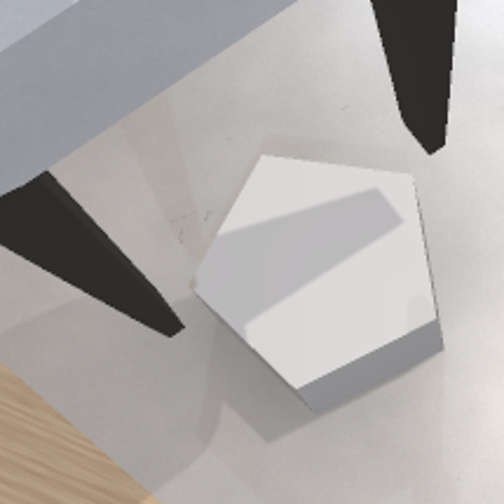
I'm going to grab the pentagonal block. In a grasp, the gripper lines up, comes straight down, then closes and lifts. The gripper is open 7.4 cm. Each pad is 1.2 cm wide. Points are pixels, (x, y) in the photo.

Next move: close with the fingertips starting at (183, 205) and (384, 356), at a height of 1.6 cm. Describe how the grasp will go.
A finger hits the pentagonal block on the way in.
